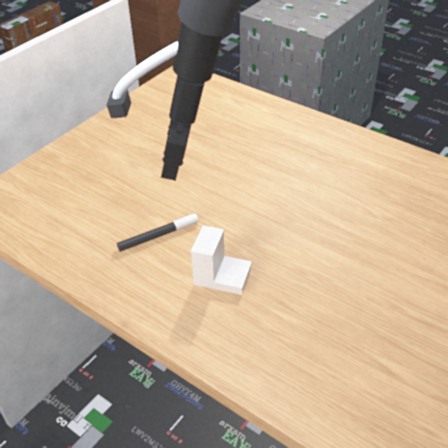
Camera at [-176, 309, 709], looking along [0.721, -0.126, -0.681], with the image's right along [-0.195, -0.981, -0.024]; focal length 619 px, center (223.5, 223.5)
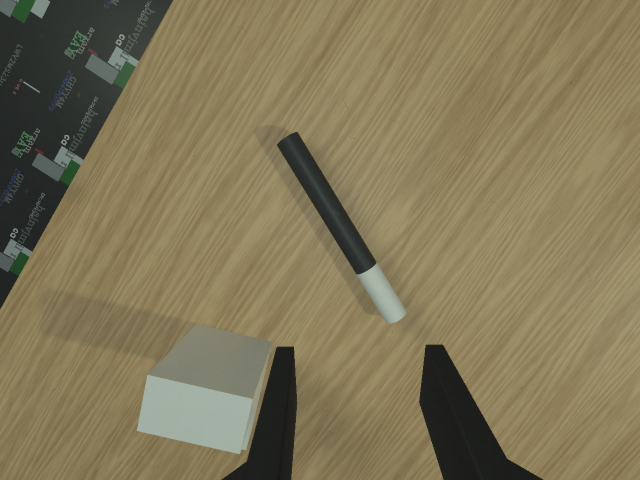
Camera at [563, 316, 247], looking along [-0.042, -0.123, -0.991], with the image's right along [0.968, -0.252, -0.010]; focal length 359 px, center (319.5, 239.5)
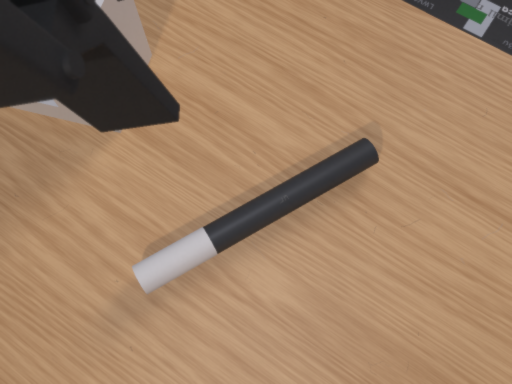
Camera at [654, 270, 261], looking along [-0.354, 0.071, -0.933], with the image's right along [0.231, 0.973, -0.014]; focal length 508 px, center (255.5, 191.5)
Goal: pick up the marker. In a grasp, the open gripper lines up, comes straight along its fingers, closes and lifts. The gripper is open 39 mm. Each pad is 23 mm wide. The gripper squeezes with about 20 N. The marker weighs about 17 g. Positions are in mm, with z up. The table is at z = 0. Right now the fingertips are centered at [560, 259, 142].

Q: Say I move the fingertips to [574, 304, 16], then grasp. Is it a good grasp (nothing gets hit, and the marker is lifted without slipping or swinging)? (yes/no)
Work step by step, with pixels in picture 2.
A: Open fingertips: [314, 208] and [375, 207]
Their height above the table: 16 mm
Way in: clear.
The fingers overlap it by 3 mm from their tips.
They meet a corner or a slope.
That's too steep for friction to hold.
Answer: no

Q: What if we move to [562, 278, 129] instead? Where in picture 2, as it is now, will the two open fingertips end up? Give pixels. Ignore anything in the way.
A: [289, 304] and [404, 302]

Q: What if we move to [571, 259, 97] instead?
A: [327, 317] and [418, 316]

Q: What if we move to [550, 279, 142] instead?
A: [246, 326] and [374, 324]

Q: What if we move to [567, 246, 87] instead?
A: [327, 339] and [412, 338]

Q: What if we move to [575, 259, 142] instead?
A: [341, 365] and [469, 363]

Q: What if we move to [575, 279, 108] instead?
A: [326, 278] and [425, 277]
